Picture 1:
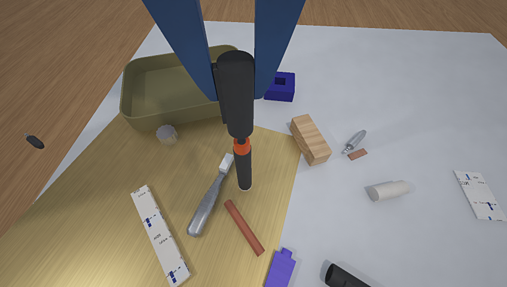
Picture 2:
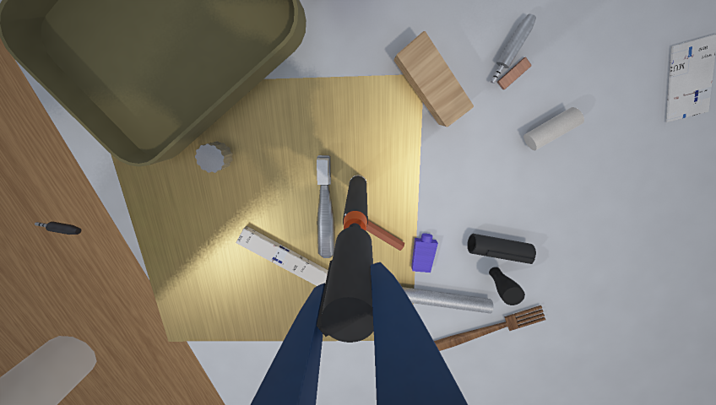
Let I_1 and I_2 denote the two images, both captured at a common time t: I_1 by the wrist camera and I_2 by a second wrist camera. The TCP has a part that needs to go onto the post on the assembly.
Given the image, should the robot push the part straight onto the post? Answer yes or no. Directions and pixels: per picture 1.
Yes. It's lined up and straight, so guide it straight on.
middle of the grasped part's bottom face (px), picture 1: (240, 128)
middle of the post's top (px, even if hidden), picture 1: (241, 136)
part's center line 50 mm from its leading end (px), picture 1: (236, 69)
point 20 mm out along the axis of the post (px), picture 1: (239, 119)
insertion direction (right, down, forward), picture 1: [0.00, 0.55, 0.84]
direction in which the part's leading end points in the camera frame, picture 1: [-0.01, 0.55, 0.84]
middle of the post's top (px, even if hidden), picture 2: (354, 234)
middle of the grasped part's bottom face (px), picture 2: (353, 242)
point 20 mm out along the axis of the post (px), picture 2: (353, 252)
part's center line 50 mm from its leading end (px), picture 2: (349, 310)
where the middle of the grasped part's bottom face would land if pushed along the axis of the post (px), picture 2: (354, 234)
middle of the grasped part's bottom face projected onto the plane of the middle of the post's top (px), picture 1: (241, 136)
